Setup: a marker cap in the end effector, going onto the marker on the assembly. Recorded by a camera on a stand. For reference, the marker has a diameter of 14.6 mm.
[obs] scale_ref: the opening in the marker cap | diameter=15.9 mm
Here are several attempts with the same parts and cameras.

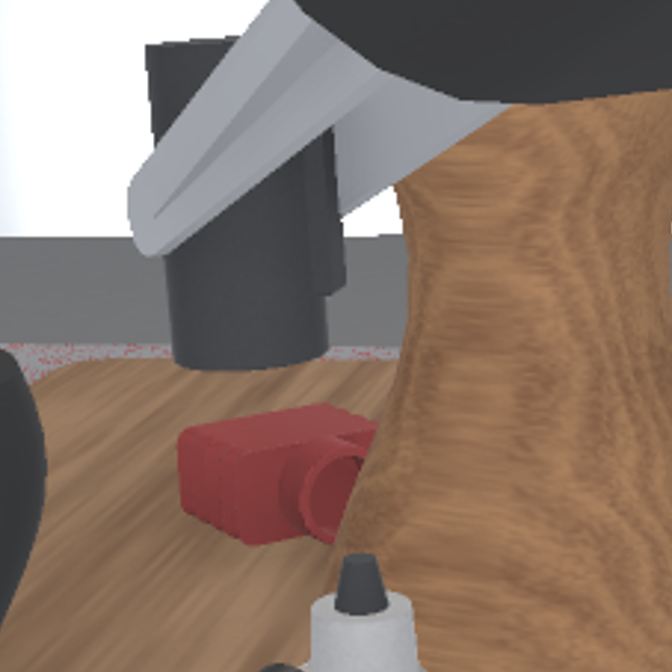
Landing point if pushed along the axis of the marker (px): (265, 591)

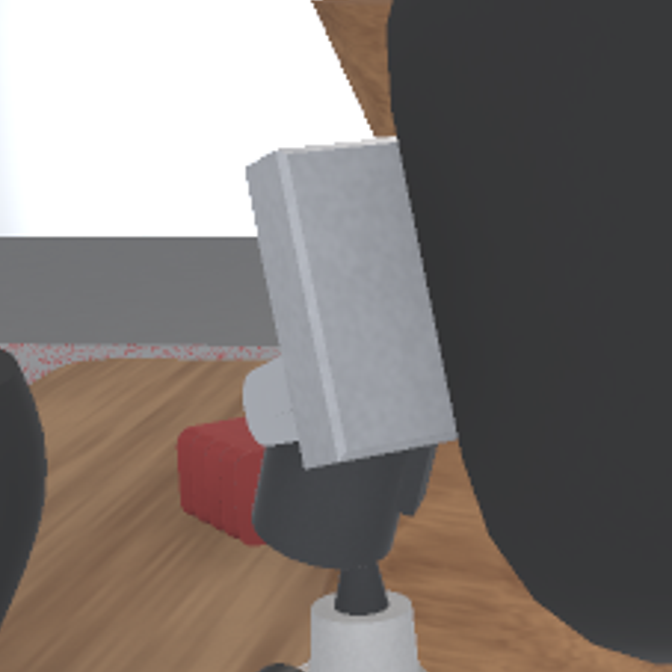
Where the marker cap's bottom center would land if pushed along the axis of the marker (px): (323, 553)

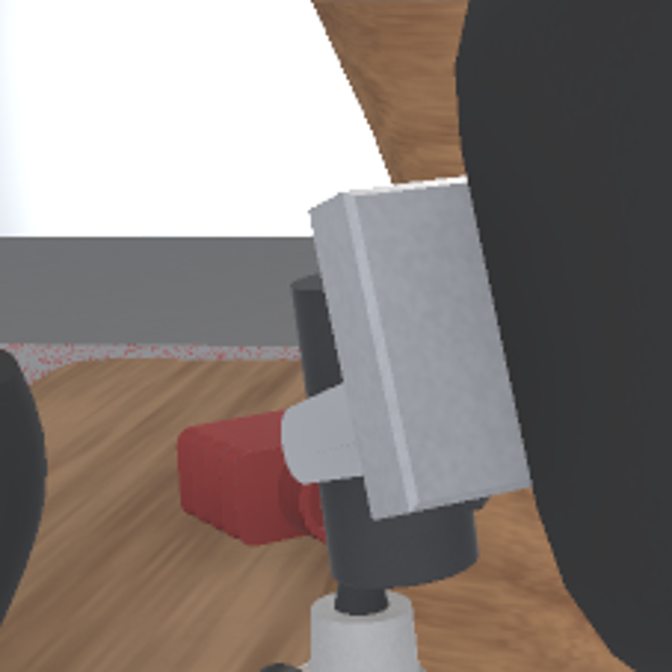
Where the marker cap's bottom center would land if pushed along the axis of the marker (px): (405, 572)

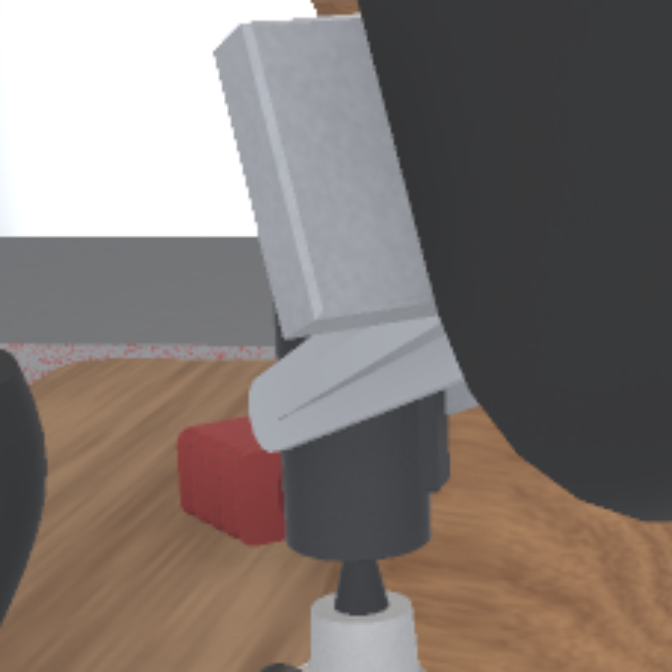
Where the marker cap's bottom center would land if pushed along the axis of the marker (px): (359, 558)
